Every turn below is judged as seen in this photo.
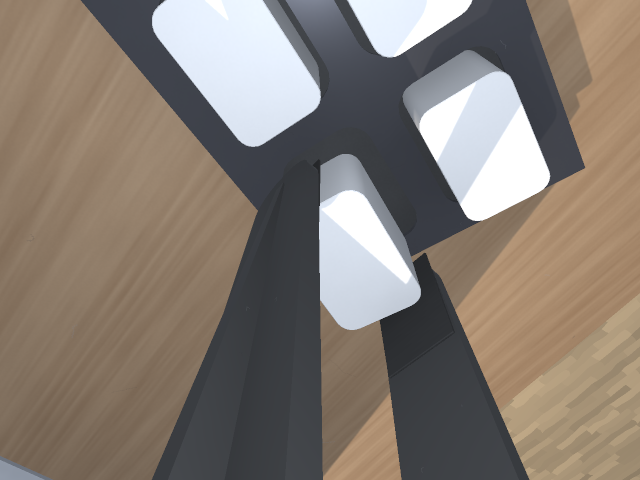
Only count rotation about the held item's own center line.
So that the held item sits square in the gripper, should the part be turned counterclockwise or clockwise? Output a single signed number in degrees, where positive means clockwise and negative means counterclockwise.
-16.4
